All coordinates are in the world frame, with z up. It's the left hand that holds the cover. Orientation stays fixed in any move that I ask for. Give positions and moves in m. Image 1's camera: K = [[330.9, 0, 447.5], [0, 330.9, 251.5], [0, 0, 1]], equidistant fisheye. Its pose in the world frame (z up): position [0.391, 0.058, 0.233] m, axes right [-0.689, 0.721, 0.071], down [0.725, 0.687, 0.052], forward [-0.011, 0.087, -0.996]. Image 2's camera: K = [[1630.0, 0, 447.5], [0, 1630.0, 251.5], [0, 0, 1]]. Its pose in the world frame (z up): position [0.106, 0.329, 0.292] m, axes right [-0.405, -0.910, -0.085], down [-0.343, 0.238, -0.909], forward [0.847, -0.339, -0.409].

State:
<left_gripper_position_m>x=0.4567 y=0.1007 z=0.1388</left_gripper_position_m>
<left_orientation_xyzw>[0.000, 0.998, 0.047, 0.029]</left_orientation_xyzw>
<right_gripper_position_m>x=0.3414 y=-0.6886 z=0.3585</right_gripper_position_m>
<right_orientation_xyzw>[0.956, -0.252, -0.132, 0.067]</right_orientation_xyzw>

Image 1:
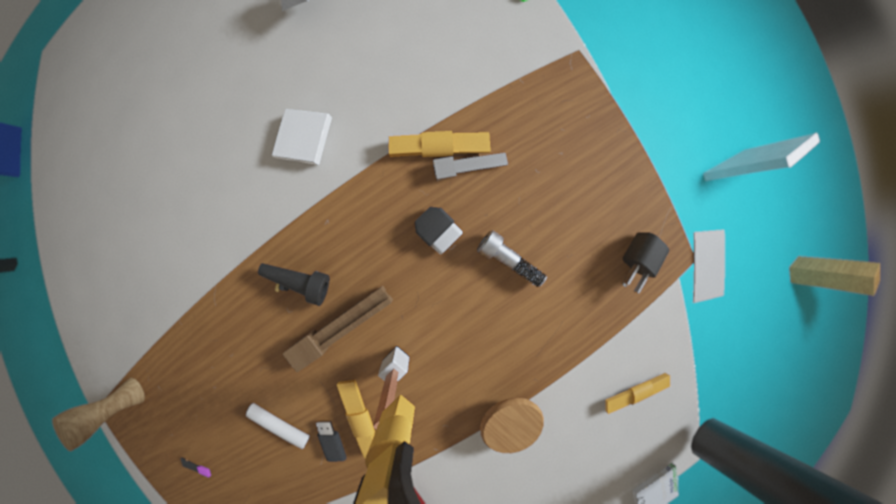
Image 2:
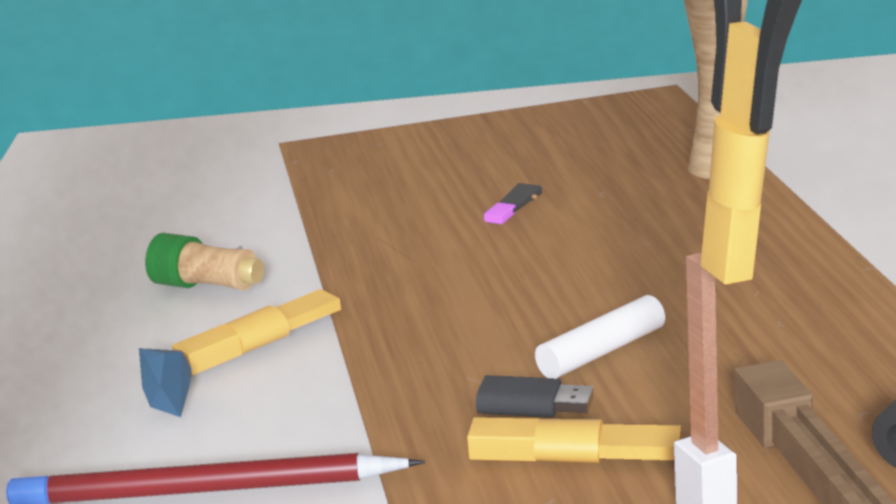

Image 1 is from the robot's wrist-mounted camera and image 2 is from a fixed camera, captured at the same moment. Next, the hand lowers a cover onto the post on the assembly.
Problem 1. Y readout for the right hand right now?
-0.6886
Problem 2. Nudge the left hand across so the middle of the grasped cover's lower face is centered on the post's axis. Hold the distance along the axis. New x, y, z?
x=0.4698 y=0.1010 z=0.1388
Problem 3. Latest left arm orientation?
[0.000, 0.998, 0.047, 0.029]
